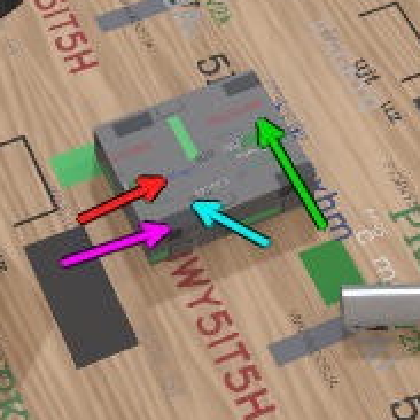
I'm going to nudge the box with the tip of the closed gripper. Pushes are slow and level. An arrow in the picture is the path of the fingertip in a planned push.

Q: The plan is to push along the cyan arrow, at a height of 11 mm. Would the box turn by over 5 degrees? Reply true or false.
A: true
